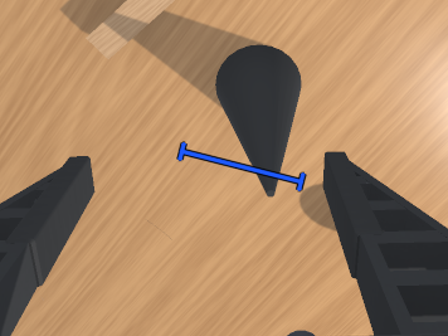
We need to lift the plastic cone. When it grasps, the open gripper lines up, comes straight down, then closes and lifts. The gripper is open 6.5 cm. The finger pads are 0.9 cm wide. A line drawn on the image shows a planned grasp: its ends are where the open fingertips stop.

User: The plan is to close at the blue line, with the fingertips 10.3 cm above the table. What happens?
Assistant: It's held firmly, and lifts cleanly.
